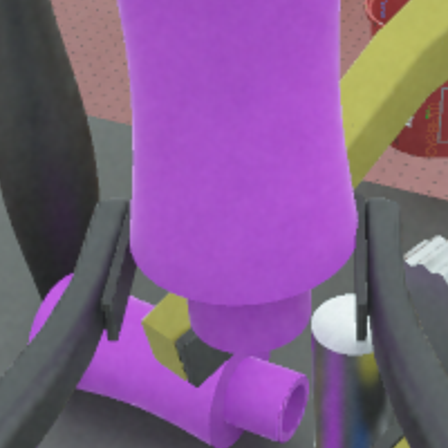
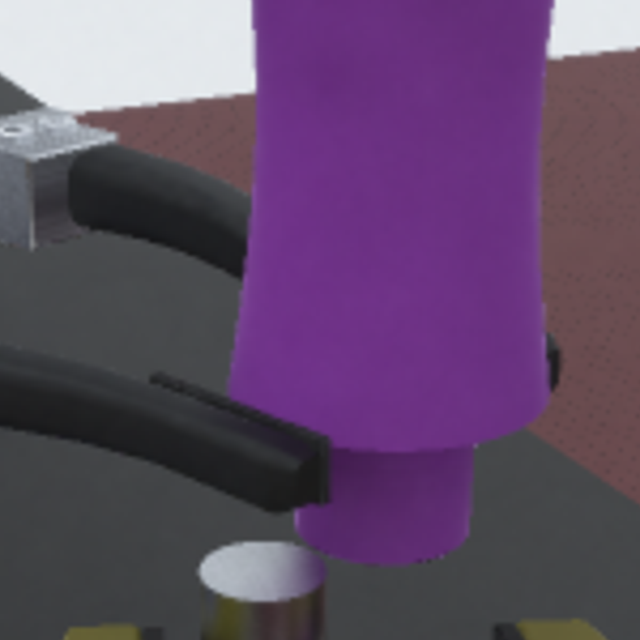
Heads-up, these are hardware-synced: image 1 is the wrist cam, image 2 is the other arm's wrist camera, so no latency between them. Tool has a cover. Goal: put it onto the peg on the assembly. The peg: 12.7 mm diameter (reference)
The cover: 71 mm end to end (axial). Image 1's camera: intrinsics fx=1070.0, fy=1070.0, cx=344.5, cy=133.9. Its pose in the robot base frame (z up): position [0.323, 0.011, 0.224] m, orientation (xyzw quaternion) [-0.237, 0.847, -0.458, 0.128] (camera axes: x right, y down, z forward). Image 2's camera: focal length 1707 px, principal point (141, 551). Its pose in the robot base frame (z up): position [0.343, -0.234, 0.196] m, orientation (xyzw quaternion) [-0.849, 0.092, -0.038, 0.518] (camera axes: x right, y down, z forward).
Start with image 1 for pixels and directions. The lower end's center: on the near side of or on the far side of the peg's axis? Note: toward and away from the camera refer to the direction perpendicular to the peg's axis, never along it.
Far side

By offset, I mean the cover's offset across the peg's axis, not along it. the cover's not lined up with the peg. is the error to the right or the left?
to the left

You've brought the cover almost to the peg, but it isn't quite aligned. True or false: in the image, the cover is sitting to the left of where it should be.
True
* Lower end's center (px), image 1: (250, 311)
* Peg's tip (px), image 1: (354, 323)
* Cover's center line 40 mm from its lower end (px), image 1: (235, 75)
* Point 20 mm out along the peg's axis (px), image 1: (355, 213)
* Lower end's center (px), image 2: (381, 526)
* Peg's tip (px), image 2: (262, 570)
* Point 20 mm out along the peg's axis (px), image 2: (263, 382)
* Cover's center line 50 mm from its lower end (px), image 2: (400, 31)
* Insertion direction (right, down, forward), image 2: [0.03, 0.89, 0.46]
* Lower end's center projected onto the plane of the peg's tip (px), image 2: (381, 527)
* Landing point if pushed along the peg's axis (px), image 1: (250, 312)
